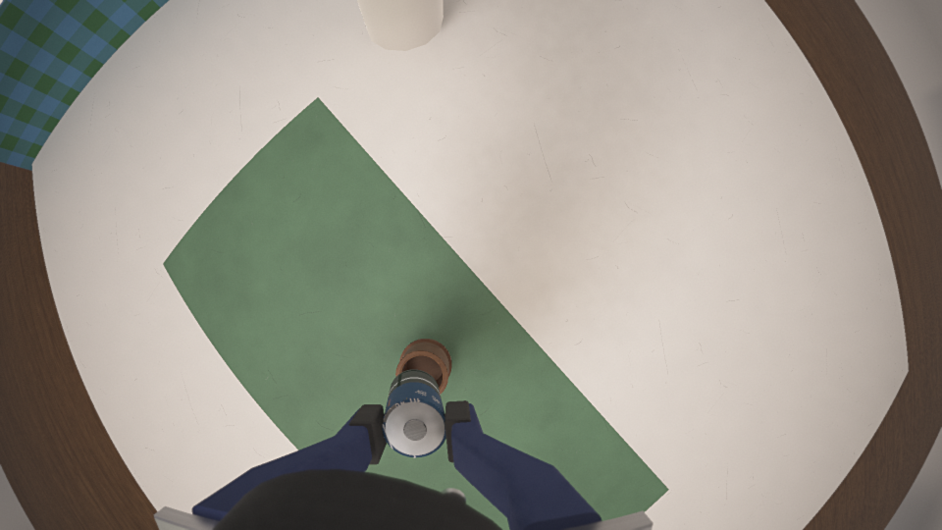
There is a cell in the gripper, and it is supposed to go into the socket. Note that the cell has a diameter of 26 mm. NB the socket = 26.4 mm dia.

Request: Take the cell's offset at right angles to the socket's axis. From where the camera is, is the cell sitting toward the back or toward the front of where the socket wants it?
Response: front
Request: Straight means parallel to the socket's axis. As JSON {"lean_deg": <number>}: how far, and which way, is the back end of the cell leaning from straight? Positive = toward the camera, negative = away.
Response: {"lean_deg": 3}
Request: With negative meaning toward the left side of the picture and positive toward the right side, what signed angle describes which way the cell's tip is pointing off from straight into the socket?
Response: -6°
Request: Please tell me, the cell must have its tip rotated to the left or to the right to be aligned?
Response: To the right.
